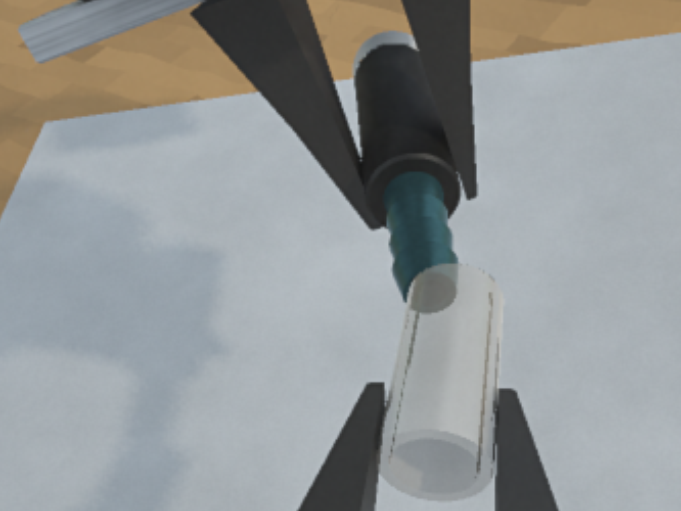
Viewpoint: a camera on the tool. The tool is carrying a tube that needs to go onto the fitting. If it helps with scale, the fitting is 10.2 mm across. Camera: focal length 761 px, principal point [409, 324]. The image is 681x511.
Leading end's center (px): [455, 299]
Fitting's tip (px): [429, 293]
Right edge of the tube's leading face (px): [503, 297]
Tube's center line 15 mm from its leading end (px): [445, 375]
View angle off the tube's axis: 42°
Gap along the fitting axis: 1.8 mm
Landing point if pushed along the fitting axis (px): [454, 291]
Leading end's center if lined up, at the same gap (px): [431, 301]

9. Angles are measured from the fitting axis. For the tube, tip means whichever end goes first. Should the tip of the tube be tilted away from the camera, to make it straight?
No

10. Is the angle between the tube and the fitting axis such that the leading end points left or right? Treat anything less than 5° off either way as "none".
Right

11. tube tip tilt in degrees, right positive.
12

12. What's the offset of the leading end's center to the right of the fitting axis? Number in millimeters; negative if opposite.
3.5

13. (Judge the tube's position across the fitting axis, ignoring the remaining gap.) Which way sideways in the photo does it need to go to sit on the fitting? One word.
left
